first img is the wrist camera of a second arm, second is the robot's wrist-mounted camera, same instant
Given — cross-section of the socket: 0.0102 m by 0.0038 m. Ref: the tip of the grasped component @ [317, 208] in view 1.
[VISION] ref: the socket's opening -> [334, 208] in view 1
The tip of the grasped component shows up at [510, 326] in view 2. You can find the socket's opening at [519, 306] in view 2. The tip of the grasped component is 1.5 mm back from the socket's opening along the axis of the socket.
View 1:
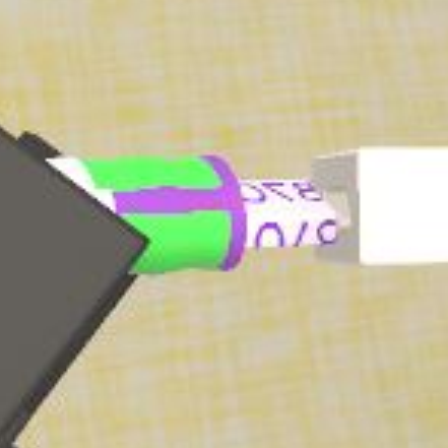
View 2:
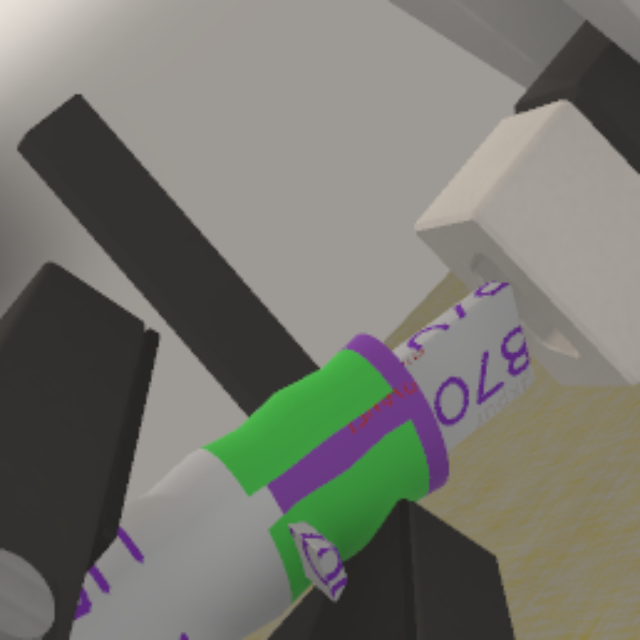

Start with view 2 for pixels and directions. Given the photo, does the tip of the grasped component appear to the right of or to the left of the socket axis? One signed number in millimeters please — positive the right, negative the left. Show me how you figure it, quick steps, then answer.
Tip at [510, 326], socket at [519, 306]
Gap along the axis ≈ 1.5 mm
Pushed straight in, it lands at [523, 310]
Its miss has a component of 5.5 px to the right
Scale that way ≈ 14.42 px/mm
Offset = 5.5 / 14.42 = 0.4 mm
So: 0.4

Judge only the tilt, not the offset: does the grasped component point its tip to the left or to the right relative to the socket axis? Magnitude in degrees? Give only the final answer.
right, 14°

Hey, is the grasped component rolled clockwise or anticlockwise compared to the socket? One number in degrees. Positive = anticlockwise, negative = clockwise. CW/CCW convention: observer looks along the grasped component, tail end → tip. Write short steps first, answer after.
Across its tip, its midline runs from [498, 278] to [522, 372]
Matched to the socket, that would run from [480, 274] to [540, 378]
So it's rolled about 29° clockwise
So: -29

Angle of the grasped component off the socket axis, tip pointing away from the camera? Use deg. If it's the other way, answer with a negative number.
6
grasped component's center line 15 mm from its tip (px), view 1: [170, 214]
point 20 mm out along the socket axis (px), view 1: [120, 211]
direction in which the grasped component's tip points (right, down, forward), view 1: [0.86, -0.04, 0.51]
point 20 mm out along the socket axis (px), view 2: [342, 535]
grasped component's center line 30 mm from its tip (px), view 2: [157, 593]
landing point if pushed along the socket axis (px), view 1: [333, 208]
